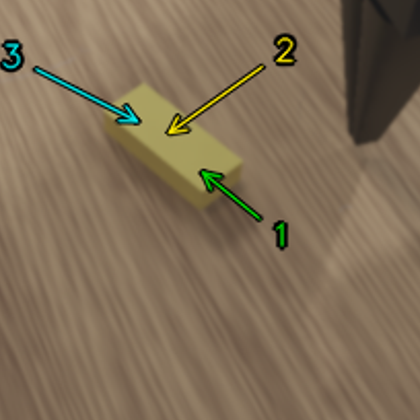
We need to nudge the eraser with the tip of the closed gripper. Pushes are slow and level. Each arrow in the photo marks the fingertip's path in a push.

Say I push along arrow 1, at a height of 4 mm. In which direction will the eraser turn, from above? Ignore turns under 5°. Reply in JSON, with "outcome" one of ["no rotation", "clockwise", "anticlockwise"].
{"outcome": "no rotation"}
